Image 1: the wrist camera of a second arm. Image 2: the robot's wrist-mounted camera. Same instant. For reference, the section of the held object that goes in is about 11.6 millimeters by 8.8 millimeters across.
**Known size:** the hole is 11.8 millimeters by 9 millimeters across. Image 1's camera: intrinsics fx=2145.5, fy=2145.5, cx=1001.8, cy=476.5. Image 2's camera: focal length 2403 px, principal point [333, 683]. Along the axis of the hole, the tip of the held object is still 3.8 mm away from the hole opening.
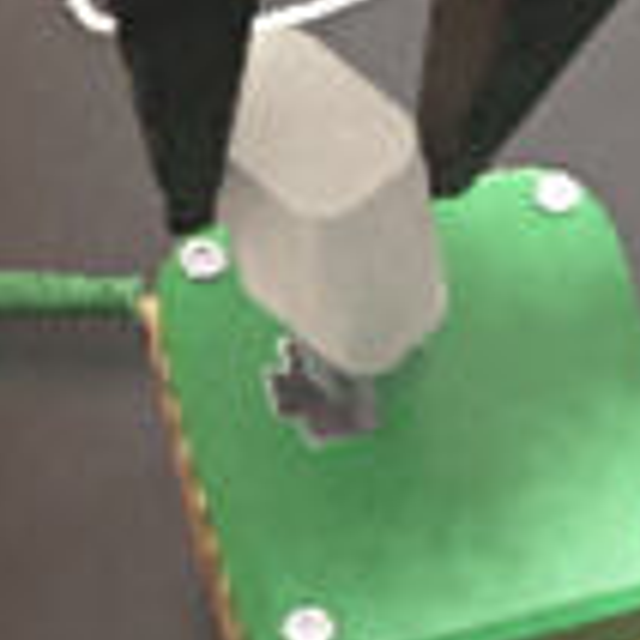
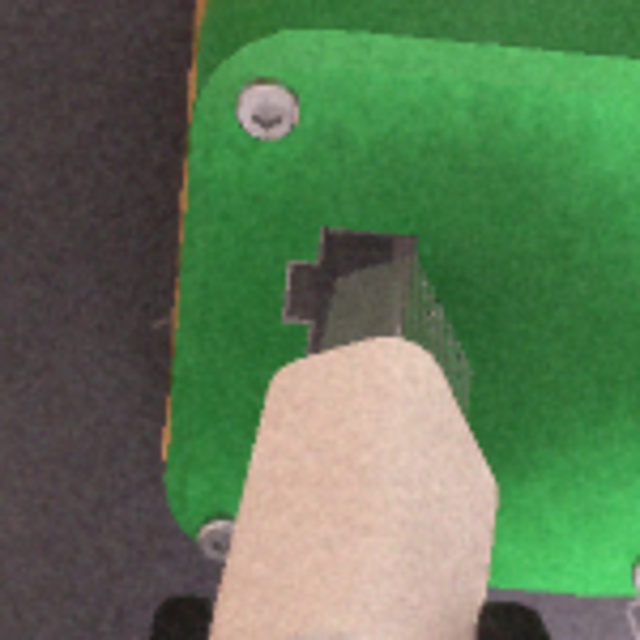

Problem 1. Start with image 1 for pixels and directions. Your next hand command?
Tilt the held object's tail end 7° to the right, pivoting on its tip. Roll it 30° clockwise, as seen from its tail end. Shift the held object 3 mm to the left and 2 mm nearer to the camera. Then slide it straight in.
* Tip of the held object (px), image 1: [363, 355]
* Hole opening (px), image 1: [330, 385]
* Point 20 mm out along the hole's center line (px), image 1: [330, 294]
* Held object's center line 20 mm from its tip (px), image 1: [339, 264]
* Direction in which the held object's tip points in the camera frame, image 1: [-0.16, 0.38, 0.91]
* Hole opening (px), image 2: [360, 297]
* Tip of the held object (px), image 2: [406, 323]
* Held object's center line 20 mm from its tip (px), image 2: [377, 485]
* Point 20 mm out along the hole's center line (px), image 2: [360, 461]
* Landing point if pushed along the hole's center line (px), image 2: [405, 294]
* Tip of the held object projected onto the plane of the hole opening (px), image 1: [362, 372]

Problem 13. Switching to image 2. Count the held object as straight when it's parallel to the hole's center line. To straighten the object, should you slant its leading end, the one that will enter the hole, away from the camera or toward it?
toward

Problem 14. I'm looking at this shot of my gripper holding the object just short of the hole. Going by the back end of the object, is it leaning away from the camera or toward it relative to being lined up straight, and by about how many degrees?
Toward the camera, 2°
